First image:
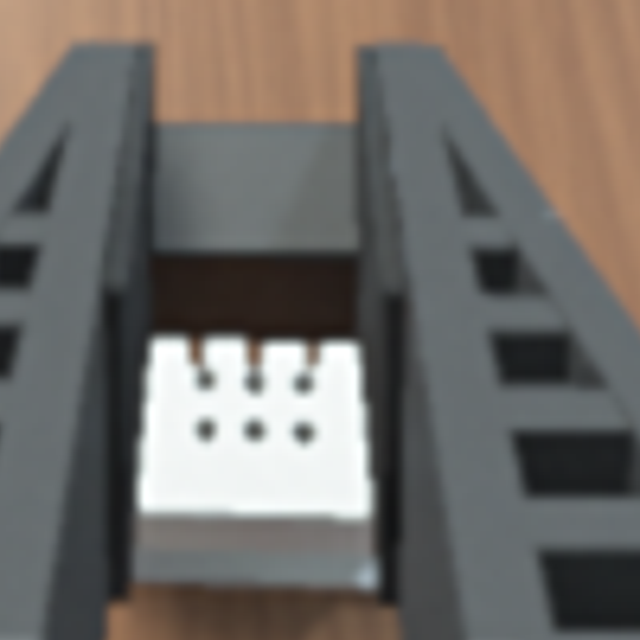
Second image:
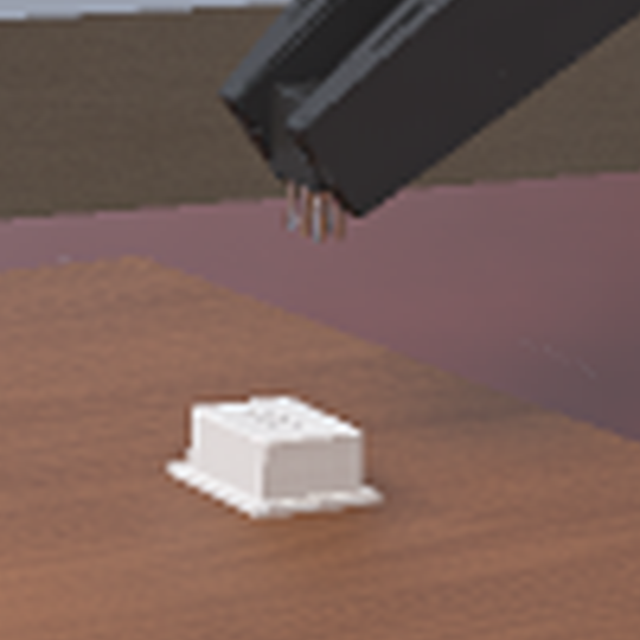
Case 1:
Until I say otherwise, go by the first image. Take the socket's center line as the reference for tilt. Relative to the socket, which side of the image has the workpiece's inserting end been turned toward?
Right

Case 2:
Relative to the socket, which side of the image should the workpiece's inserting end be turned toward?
Left

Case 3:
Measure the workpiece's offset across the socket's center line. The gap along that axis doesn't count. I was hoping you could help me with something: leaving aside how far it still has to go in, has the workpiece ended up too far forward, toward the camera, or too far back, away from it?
forward

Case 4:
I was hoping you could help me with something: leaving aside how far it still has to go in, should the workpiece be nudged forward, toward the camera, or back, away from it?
back

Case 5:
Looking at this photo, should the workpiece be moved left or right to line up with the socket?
It should be moved right.
